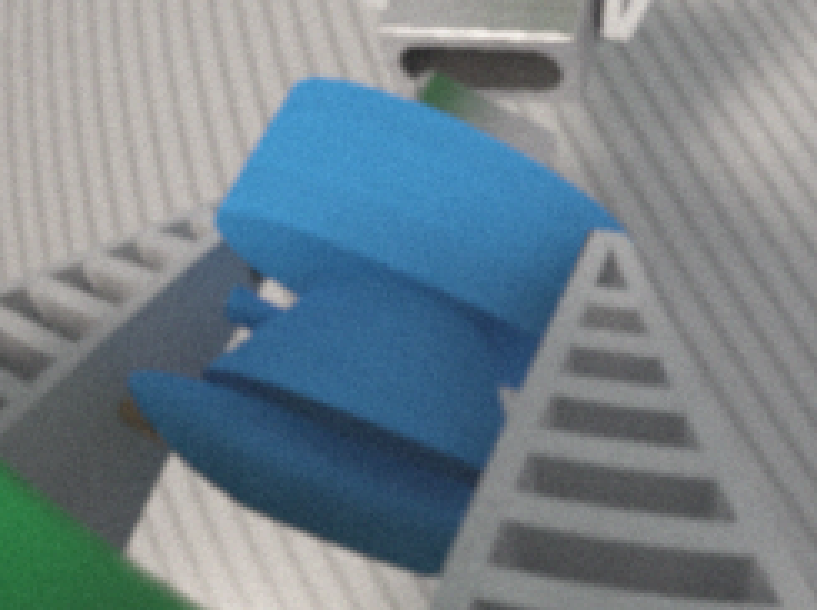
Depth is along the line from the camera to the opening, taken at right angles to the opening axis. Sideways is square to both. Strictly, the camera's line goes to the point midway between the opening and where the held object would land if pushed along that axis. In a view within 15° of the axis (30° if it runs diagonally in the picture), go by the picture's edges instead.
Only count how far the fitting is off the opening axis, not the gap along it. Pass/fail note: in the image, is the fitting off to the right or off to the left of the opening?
Off to the right
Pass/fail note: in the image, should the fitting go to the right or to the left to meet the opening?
To the left
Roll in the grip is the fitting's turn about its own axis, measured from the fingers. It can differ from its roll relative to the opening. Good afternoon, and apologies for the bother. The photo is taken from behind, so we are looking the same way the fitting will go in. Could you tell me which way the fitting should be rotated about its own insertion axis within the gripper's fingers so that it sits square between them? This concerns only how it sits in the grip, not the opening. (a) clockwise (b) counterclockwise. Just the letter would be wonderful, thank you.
b
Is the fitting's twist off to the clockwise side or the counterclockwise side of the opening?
clockwise
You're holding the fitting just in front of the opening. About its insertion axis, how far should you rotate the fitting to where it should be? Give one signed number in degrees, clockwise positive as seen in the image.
-30°
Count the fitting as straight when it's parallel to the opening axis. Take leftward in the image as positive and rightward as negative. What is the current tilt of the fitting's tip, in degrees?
-6°
